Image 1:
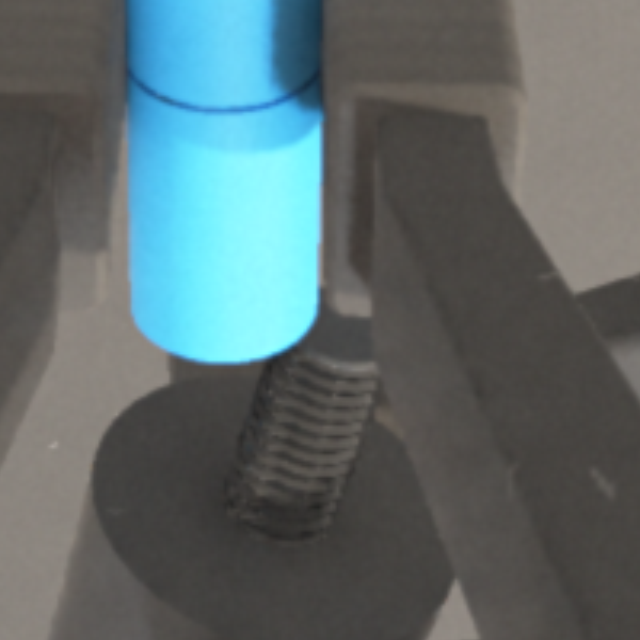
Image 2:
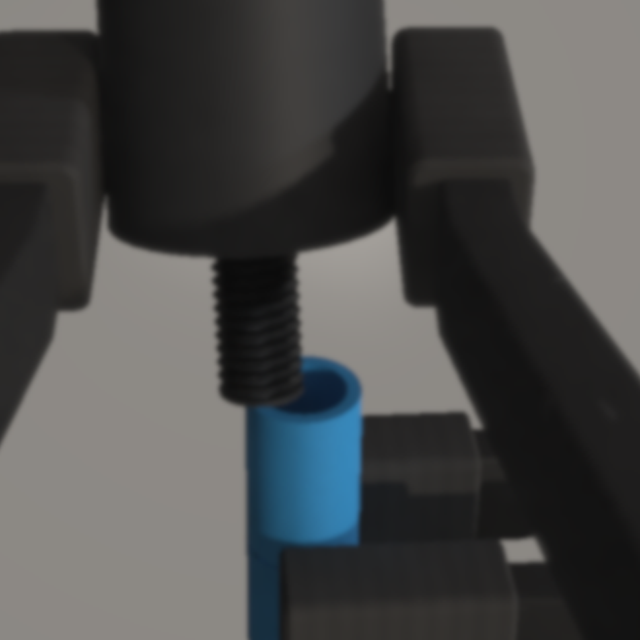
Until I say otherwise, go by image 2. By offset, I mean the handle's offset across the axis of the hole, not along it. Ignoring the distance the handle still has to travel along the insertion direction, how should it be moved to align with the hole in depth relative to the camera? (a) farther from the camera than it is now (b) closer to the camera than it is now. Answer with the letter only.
a
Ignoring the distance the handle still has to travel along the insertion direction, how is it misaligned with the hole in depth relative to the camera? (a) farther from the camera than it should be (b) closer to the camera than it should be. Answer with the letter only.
b
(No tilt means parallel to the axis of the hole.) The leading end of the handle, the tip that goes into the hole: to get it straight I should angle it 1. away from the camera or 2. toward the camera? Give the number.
1
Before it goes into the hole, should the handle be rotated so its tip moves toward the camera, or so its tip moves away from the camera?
It should be rotated so its tip moves away from the camera.
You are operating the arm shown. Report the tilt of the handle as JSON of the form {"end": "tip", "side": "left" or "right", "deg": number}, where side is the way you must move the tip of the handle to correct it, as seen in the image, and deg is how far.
{"end": "tip", "side": "left", "deg": 2.8}
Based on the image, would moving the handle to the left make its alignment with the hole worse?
Yes
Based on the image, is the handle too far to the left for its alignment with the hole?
Yes
